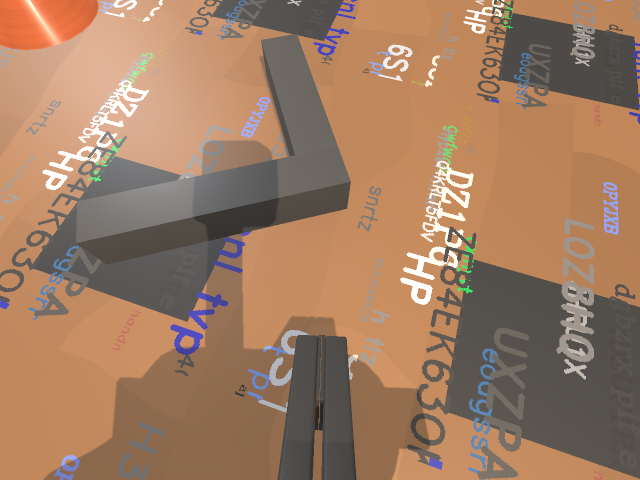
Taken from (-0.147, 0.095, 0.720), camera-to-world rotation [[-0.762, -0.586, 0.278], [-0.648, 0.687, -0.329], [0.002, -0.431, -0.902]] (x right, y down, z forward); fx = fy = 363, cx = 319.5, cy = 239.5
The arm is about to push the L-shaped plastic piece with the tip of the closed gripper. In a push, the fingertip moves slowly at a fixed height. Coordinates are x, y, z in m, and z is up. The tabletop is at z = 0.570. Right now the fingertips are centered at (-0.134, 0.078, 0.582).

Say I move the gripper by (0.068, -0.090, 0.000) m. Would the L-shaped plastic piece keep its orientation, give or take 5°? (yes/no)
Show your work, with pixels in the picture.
The push goes from (321, 348) to (333, 116).
In the picture, it goes mostly up.
The center of mass is at (256, 160).
The push's line passes right of the center of mass.
Pushing up, right of the center of mass, turns it counterclockwise.
Answer: no

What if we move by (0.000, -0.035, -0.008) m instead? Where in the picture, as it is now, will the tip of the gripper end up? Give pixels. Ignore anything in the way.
(374, 287)

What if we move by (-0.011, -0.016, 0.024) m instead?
(382, 319)
